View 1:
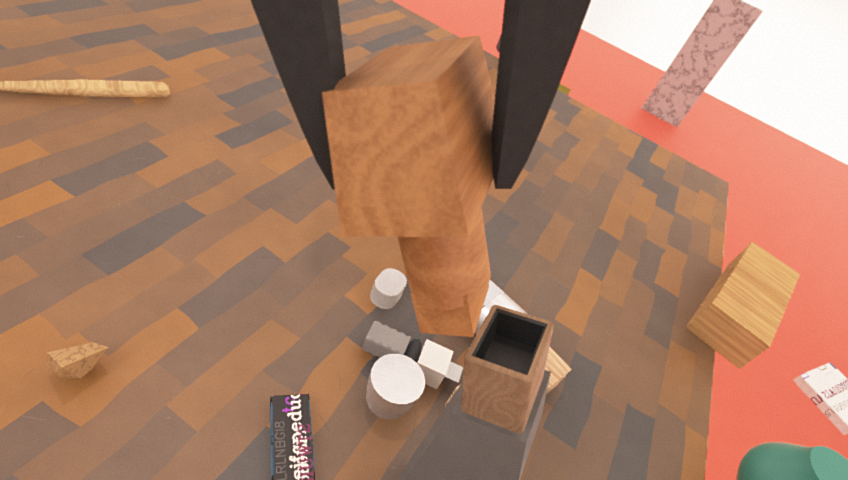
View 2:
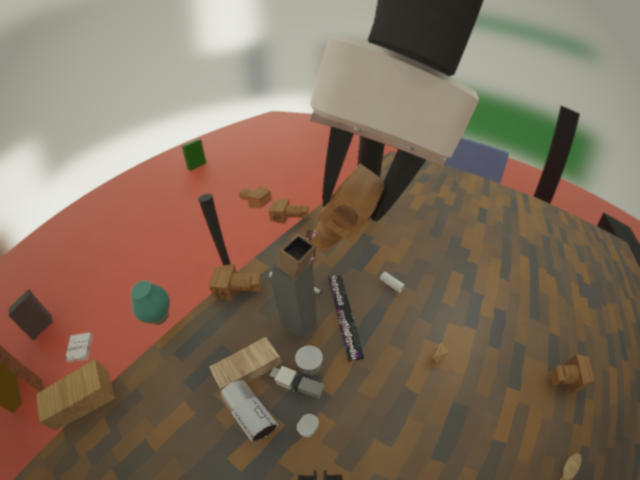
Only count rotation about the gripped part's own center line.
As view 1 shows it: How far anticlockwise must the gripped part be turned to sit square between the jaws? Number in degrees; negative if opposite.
18
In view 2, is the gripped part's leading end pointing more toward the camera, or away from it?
away
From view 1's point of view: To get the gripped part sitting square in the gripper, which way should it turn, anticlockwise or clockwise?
anticlockwise
